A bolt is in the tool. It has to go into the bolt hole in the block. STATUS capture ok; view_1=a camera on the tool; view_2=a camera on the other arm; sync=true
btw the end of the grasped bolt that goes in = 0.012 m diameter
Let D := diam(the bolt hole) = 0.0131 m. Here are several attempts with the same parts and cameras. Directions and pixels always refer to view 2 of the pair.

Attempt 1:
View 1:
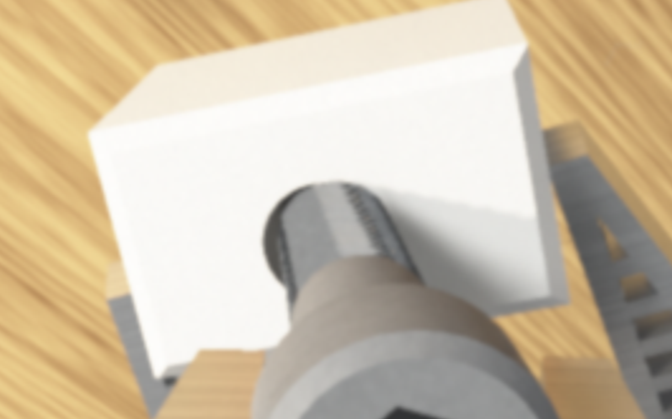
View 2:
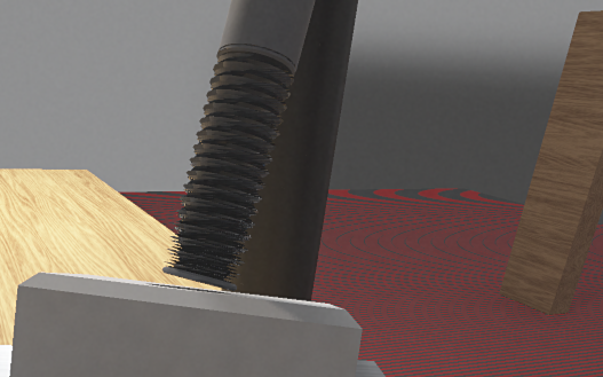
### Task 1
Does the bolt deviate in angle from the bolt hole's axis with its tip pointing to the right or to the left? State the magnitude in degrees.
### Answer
8° left
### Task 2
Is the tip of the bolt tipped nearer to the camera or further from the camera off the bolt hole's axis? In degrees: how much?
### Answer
1° nearer

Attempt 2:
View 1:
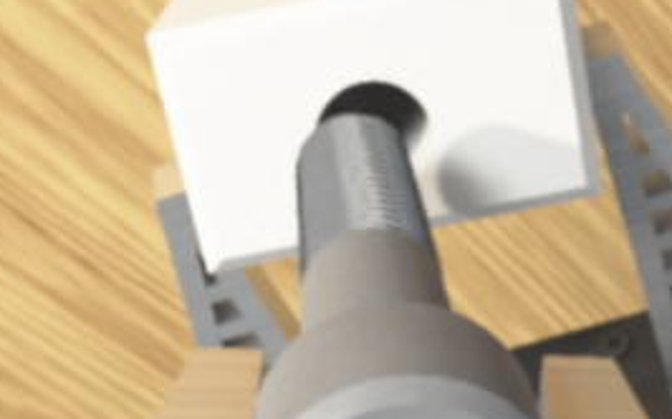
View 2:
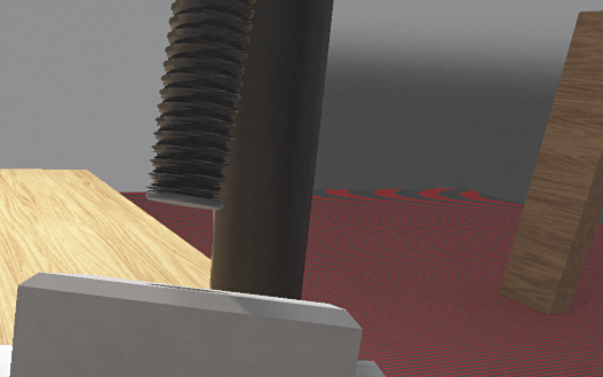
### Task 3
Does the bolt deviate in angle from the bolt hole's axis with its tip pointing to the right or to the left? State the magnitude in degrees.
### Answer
2° left
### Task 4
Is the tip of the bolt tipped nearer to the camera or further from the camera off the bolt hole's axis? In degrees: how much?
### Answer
3° further
